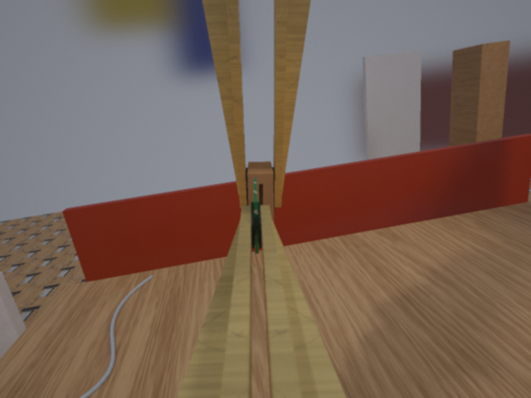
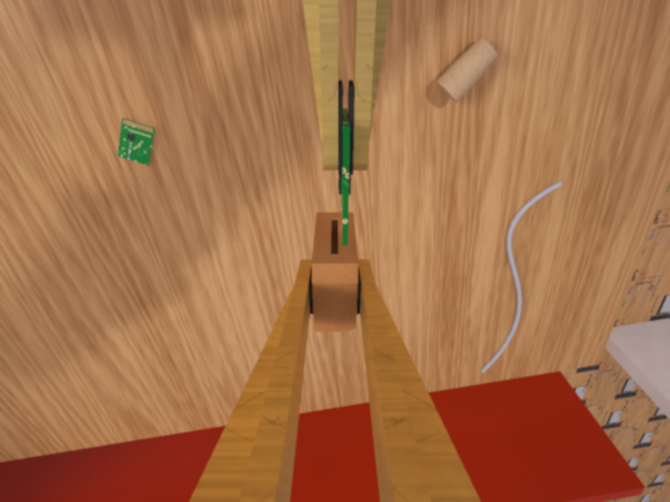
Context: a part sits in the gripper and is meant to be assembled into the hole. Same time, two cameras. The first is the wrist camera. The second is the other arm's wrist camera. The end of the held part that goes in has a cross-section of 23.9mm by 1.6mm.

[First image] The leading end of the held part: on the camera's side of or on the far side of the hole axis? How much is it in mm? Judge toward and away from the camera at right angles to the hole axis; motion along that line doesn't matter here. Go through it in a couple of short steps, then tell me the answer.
The first image: leading end at (255,200), hole at (261,206)
The second image: leading end at (344,227), hole at (335,234)
Let g be the gap along the axis, d the offset away from the first image's camera, and s the offset to the right in the first image
s ≈ -2.8 mm
In the first image it looks -3.1 mm out along the axis: 0.38 g + 0.92 d + 0.02 s = -3.1
In the second image it looks 2.4 mm out along the axis: 0.89 g + 0.45 d - 0.01 s = 2.4
Solving: g = 5.5 mm, d = -5.6 mm
Answer: camera's side, 5.6 mm
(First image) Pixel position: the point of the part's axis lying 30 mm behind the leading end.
(256,225)
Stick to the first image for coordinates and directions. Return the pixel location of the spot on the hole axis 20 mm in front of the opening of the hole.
(262,222)
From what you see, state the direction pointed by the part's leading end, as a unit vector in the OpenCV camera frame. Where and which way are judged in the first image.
[-0.04, -0.36, 0.93]
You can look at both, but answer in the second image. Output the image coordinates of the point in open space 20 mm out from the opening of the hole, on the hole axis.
(335,175)
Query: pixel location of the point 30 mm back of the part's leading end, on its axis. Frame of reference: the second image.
(345,126)
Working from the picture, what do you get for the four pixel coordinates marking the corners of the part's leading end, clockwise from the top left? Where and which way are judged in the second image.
(341,211), (346,211), (348,246), (342,246)
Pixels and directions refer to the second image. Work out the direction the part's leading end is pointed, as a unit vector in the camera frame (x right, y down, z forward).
[0.00, 0.87, 0.49]
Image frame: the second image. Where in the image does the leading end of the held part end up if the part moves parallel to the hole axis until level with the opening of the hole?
(344,243)
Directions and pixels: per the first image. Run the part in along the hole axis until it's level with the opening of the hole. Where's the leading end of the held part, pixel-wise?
(255,196)
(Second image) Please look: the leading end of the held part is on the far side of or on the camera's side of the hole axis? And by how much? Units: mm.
camera's side, 5.5 mm
